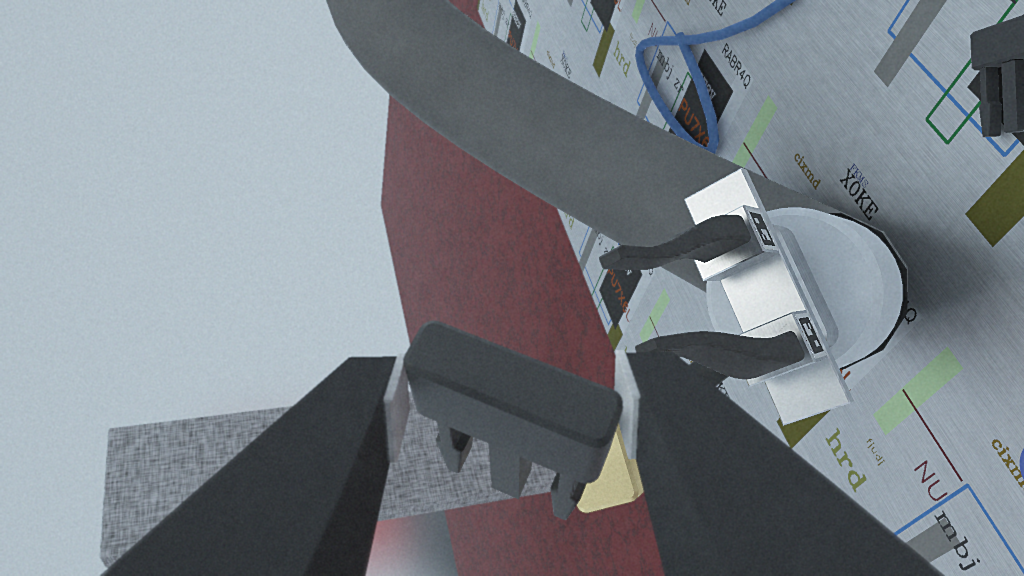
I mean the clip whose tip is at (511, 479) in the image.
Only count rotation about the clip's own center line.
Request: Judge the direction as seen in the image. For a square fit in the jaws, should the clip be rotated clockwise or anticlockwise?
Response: anticlockwise

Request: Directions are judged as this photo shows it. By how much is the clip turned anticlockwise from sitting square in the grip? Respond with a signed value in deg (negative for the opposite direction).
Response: -25

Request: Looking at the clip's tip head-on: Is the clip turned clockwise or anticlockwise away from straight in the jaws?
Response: anticlockwise

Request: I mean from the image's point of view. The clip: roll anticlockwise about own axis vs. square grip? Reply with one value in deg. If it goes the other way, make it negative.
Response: -25
